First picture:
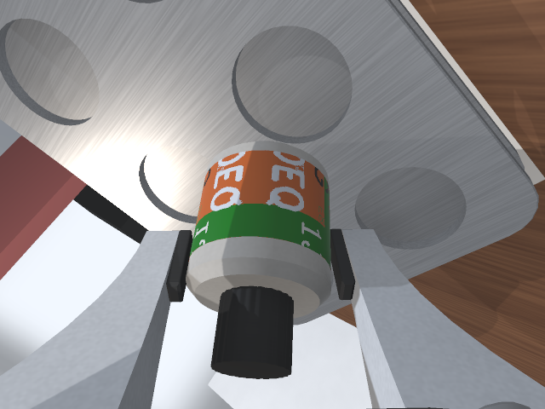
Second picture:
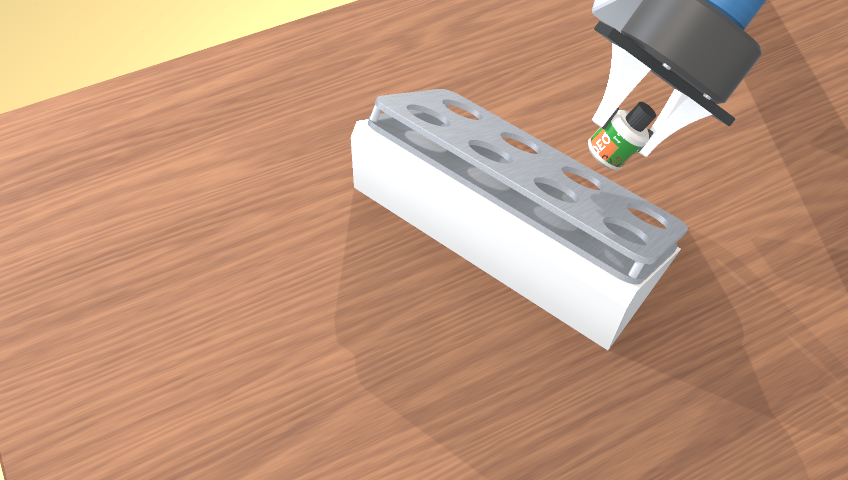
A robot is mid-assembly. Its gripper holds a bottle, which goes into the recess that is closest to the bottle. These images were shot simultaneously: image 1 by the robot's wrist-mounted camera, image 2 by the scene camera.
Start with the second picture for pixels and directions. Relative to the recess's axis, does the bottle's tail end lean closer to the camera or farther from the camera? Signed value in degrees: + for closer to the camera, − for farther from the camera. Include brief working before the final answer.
If it were straight, the bottle would be seen about 76° from end-on
It's seen about 66° from end-on
Its tail end leans 76 - 66 = 10° closer to the camera, so its leading end points farther from the camera
Answer: 10
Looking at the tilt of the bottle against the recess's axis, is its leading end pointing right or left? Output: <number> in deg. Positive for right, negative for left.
-15
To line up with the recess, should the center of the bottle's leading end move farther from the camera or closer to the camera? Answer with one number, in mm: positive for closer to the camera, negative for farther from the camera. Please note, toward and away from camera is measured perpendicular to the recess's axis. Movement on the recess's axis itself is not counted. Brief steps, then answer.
The second picture: leading end at [603, 155], recess at [582, 178]
The first picture: leading end at [267, 176], recess at [290, 90]
Let g be the gap along the axis, d the offset away from the second picture's camera, and s the offset to the right in the second picture
s ≈ 4.7 mm
In the second picture it looks 17.8 mm out along the axis: 0.96 g + 0.28 d = 17.8
In the first picture it looks 18.6 mm out along the axis: 0.42 g - 0.89 d + 0.16 s = 18.6
Solving: g = 21.4 mm, d = -9.9 mm
Answer: -9.9
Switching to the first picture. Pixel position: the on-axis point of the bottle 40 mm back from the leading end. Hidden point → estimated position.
[251, 368]
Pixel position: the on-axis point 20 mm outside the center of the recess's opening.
[273, 129]
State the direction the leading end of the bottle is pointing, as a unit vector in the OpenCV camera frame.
[0.06, -0.83, 0.56]
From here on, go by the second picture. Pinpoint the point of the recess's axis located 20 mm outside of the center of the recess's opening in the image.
[596, 150]
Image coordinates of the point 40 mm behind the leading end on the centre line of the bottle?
[647, 110]
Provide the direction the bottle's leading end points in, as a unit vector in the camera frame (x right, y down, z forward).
[-0.53, 0.61, 0.59]
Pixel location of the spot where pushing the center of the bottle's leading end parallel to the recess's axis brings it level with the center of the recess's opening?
[587, 185]
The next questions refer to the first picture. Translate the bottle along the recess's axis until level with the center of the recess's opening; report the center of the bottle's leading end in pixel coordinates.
[285, 129]
